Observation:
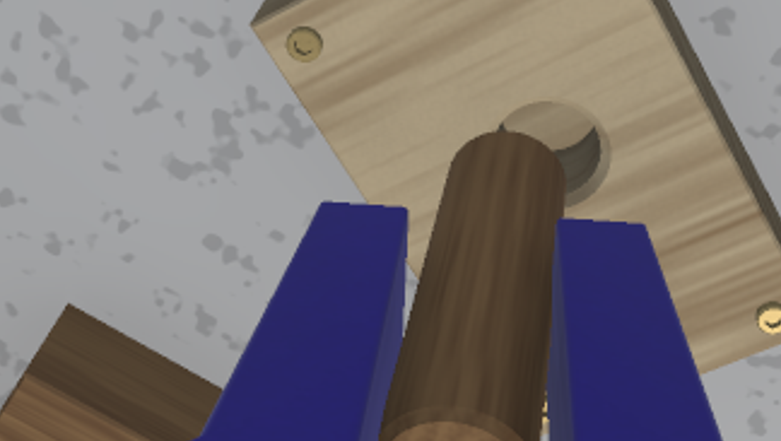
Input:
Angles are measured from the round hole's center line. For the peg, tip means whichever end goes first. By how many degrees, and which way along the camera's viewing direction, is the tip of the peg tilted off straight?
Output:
2° toward the camera
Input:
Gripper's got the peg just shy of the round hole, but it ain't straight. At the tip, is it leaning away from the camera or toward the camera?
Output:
Toward
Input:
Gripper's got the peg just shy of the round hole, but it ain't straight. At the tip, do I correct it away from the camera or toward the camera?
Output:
Away
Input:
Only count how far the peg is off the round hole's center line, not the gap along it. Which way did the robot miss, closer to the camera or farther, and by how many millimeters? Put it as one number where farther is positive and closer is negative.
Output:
-4.4 mm
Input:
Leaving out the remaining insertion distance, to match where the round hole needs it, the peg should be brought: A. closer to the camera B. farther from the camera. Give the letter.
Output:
B
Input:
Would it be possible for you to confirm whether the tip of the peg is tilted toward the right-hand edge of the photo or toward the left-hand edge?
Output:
It is tilted toward the right-hand edge.
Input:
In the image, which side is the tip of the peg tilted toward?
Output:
Right
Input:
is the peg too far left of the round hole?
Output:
yes
